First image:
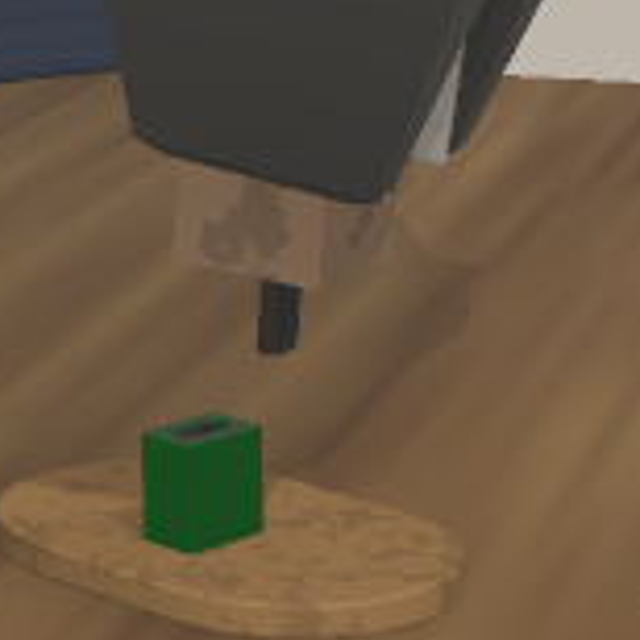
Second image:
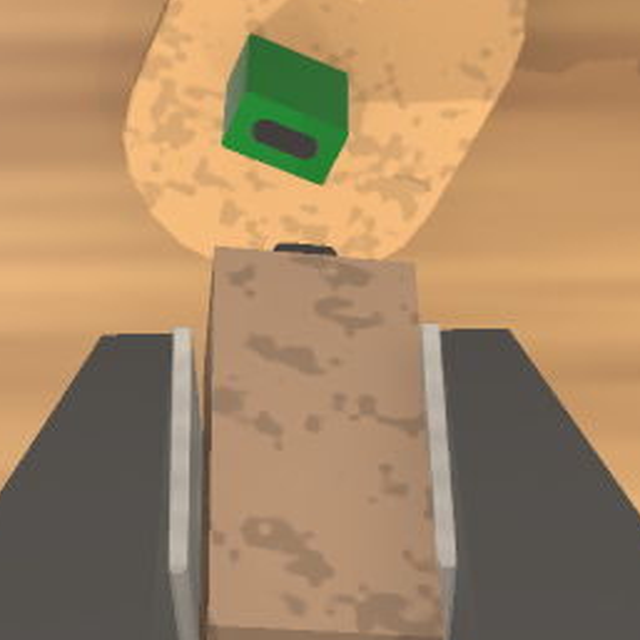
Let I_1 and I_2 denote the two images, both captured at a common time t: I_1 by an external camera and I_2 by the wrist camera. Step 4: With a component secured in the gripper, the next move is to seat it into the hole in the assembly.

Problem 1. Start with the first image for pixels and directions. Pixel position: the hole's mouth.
[201, 429]

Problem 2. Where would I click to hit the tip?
[276, 349]

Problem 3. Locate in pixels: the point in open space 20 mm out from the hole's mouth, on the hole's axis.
[193, 107]

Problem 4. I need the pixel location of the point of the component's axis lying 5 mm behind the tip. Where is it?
[282, 268]

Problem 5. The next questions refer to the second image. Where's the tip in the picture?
[304, 252]

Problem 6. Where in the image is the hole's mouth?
[285, 139]

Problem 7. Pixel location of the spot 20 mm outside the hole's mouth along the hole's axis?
[276, 349]

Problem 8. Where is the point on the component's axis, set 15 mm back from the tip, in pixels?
[309, 433]

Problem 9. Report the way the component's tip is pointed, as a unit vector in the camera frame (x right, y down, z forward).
[-0.06, -0.81, 0.59]

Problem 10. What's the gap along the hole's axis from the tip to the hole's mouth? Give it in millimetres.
5.1 mm

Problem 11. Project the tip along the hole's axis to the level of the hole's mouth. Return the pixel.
[306, 203]

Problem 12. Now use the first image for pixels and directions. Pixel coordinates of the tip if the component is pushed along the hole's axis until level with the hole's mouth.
[278, 432]

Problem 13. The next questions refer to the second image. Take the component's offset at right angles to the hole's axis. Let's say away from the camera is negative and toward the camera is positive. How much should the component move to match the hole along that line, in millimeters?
+4.5 mm

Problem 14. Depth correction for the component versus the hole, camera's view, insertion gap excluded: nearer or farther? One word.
nearer

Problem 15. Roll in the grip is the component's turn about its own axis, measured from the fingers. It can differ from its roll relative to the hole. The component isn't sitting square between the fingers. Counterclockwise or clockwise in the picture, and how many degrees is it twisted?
Clockwise, 7.3°

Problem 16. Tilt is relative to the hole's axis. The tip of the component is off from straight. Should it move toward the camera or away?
away

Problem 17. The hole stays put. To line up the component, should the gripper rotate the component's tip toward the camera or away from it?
Rotate the tip 4.9° away from the camera.

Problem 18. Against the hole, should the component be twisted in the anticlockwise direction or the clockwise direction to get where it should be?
clockwise

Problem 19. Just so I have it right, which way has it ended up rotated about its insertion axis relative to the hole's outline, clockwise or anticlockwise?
Anticlockwise

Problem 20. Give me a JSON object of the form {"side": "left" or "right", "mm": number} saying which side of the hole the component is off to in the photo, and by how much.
{"side": "right", "mm": 1.4}

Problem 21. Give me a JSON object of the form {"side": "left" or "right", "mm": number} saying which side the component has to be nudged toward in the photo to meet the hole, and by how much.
{"side": "left", "mm": 1.4}

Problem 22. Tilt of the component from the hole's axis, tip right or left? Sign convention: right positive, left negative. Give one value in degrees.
-2.1

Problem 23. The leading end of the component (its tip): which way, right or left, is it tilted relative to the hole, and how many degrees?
Left, 2.1°
